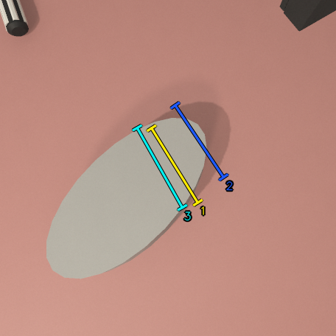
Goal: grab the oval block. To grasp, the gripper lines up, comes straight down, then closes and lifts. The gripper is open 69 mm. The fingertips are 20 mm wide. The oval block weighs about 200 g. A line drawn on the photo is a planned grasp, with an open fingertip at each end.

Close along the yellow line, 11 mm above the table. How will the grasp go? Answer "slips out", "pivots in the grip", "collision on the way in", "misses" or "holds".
holds
